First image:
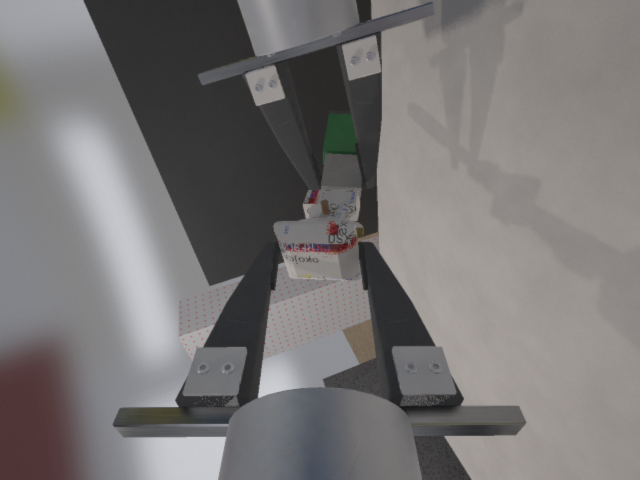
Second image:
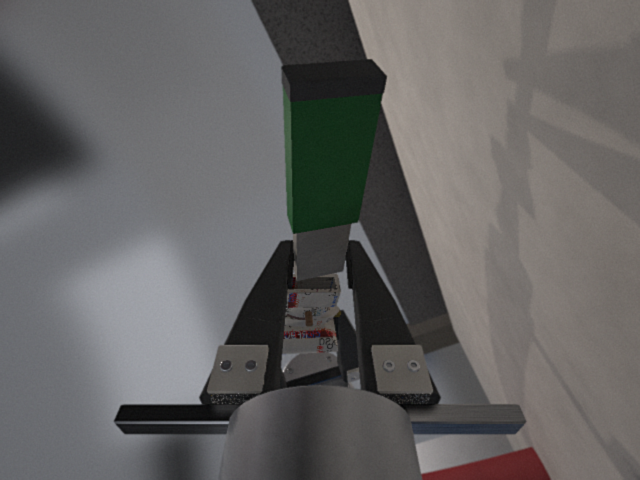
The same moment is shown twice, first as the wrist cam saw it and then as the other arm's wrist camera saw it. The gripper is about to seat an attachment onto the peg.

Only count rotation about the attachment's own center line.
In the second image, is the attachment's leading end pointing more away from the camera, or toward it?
Toward
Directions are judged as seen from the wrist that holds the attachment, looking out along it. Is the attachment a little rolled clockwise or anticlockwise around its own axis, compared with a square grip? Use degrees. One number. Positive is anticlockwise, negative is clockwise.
9
